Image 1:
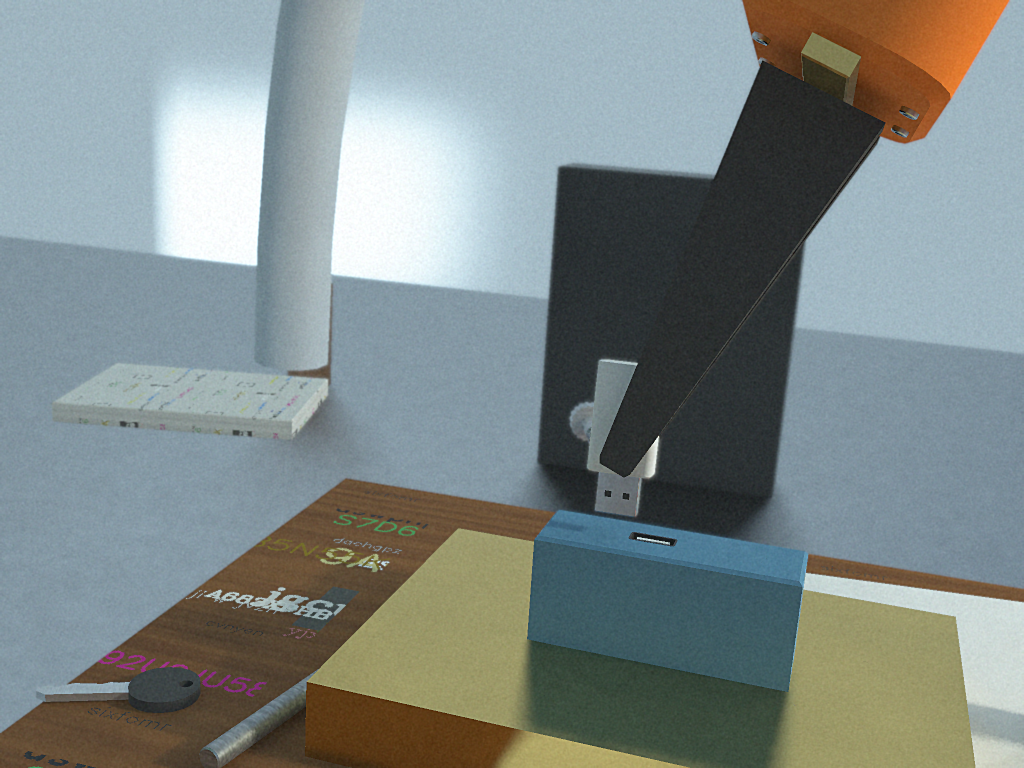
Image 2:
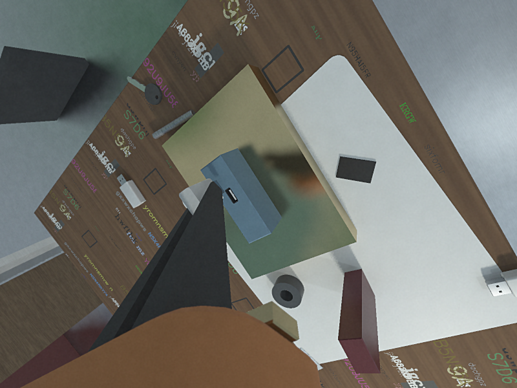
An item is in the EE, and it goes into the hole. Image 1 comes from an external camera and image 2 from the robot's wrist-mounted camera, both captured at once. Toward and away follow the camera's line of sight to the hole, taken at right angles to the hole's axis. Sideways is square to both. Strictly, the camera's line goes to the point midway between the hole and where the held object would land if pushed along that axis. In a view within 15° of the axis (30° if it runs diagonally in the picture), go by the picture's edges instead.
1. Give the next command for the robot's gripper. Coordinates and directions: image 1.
Tilt the item's back end 9.3° toward the viewer, pivoting on its tip. Move the item 11.3 mm to the right. Then push it straight in.
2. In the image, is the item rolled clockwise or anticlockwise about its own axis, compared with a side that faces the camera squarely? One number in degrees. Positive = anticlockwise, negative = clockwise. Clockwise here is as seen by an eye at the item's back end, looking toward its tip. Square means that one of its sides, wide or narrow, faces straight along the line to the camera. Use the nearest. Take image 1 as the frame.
-8.3
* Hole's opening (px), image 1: x=653, y=539
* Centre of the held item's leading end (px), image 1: x=616, y=513
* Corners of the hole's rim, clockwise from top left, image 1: x=633, y=532, x=675, y=539, x=672, y=545, x=630, y=538
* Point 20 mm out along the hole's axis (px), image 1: x=659, y=473
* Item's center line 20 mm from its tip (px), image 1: x=623, y=445
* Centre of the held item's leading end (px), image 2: x=218, y=187
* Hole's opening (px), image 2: x=231, y=195
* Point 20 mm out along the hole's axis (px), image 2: x=219, y=204
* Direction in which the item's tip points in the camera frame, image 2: [0.25, -0.26, 0.93]
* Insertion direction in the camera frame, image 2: [0.37, -0.34, 0.86]
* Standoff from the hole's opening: 6.7 mm
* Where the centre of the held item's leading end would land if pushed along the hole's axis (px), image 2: x=222, y=185
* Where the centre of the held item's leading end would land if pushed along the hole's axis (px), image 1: x=614, y=534
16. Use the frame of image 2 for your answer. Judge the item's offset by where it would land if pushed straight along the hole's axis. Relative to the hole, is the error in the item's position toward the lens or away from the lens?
Away from the lens
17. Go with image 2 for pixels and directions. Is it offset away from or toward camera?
Away
